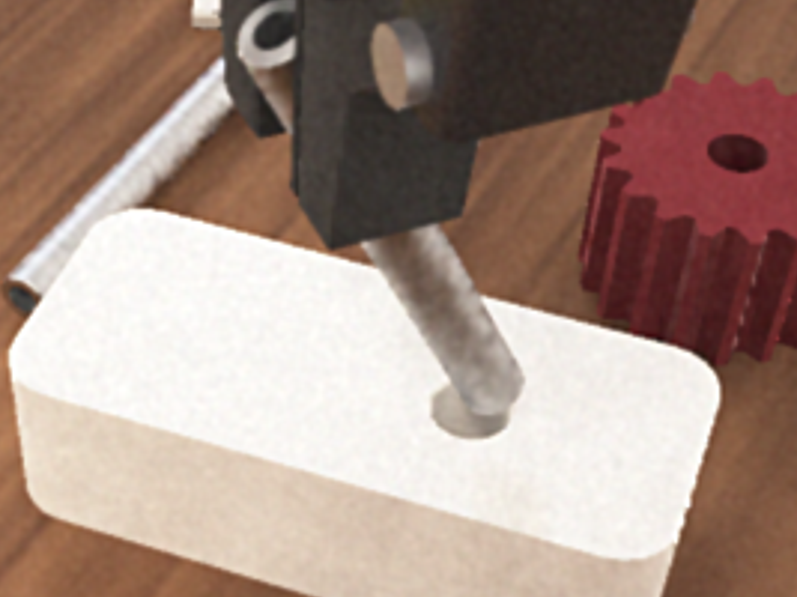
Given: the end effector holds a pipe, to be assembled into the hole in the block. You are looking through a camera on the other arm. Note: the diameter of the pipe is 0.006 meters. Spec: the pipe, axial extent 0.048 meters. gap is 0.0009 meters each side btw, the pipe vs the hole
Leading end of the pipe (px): (493, 386)
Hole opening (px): (471, 408)
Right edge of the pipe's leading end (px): (524, 383)
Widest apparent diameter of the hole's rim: 83 px
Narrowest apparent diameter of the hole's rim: 58 px
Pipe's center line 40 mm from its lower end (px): (320, 103)
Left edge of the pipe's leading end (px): (461, 388)
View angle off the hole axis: 45 degrees
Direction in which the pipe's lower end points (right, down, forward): [0.40, 0.42, 0.81]
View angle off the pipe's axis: 36 degrees
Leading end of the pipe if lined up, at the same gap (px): (477, 364)
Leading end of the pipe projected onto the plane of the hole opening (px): (486, 429)

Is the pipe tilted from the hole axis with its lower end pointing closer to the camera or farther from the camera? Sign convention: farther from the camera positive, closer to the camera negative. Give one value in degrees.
16

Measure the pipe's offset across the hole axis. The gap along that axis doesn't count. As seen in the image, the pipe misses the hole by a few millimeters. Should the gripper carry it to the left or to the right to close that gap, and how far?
To the left, 1.7 mm

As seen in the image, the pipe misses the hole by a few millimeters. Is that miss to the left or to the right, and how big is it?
To the right, 1.7 mm

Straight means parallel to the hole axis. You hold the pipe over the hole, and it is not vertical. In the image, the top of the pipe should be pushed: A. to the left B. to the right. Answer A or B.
B

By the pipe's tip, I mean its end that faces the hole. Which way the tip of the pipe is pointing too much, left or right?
It points too much to the right.

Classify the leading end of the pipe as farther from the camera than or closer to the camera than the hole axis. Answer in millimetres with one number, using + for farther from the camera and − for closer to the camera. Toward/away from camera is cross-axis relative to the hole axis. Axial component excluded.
-2.5
